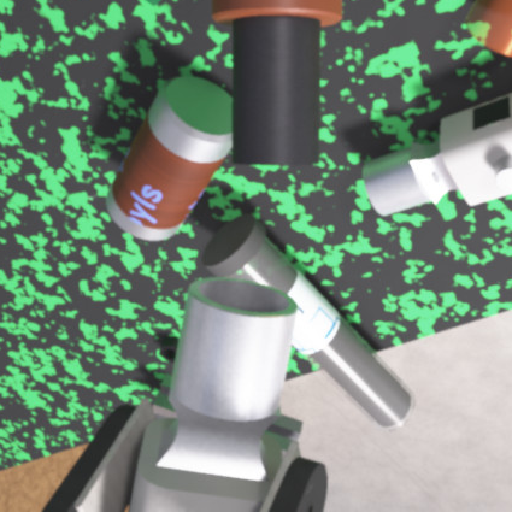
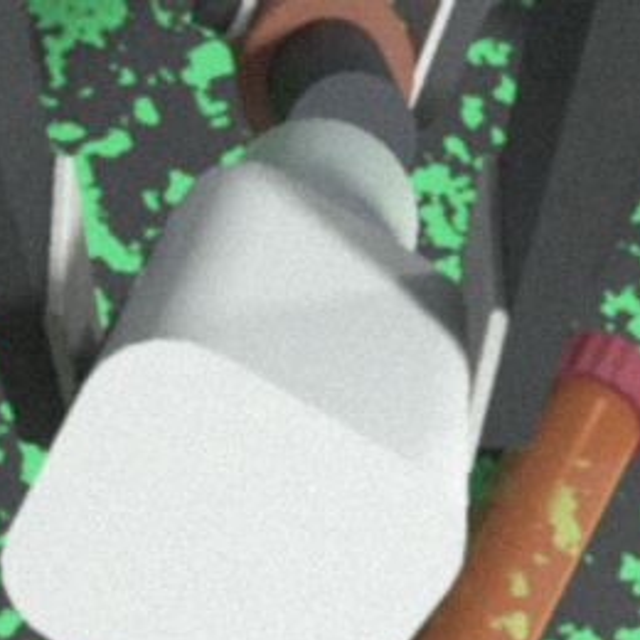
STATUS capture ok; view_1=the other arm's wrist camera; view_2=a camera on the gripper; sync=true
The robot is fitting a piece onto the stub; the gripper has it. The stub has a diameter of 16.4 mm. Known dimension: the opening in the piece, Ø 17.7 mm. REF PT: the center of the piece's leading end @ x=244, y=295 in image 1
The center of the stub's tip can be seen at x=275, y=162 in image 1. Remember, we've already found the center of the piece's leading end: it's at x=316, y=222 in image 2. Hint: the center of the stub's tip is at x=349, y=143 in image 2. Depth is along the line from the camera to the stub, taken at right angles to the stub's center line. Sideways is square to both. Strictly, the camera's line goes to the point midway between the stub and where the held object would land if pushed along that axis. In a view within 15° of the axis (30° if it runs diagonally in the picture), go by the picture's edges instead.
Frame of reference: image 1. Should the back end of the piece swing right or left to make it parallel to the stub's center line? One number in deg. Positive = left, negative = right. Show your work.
Leading end at x=244, y=295
30 mm back along its center line: x=216, y=441
If it were straight, that would be at x=243, y=448
The difference has a component of 27.6 px left
At about 5.13 px/mm, that's 27.6 / 5.13 = 5.4 mm
Its back end leans asin(5.4 / 30) = 10° that way, so its leading end points right
Answer: -10

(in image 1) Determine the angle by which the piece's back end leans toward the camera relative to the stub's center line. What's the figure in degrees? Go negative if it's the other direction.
-4
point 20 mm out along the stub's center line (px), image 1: x=275, y=269
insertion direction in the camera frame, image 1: [0.01, -1.00, -0.04]
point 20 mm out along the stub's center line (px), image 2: x=371, y=200
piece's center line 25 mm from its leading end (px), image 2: x=293, y=311
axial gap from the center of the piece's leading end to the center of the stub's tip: 25.8 mm
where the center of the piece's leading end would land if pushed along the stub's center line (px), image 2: x=295, y=146
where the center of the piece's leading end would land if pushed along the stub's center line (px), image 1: x=244, y=161
